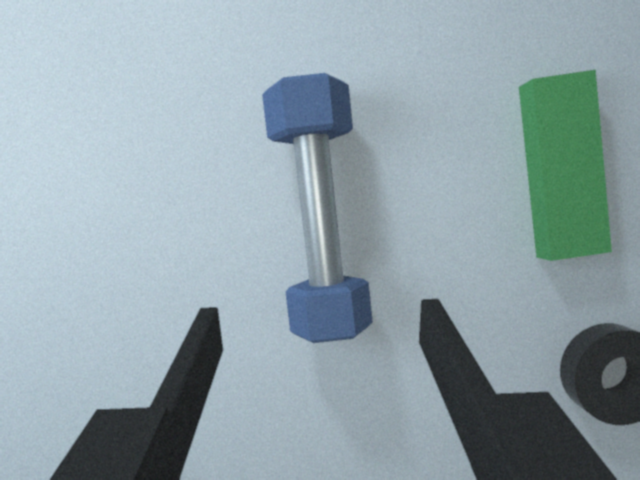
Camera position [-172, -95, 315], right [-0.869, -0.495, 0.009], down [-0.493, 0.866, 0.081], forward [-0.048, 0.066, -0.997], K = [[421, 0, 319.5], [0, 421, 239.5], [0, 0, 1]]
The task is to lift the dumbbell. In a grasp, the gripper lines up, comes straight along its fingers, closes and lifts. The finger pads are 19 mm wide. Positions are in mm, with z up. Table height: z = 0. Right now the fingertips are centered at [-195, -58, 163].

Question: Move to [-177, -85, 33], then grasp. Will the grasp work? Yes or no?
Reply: No

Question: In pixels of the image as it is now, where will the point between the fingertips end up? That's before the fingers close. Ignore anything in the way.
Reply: [315, 222]

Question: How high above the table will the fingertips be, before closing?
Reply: 33 mm

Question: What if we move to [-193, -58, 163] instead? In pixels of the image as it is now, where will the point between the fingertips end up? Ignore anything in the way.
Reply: [314, 321]

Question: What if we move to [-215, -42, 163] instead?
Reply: [344, 387]

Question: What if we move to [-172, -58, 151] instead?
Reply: [270, 288]

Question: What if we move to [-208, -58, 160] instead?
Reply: [350, 339]

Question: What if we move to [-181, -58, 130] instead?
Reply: [291, 288]

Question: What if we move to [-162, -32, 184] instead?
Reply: [190, 365]

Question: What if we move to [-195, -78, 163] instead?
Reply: [347, 279]

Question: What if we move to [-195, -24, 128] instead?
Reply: [282, 367]
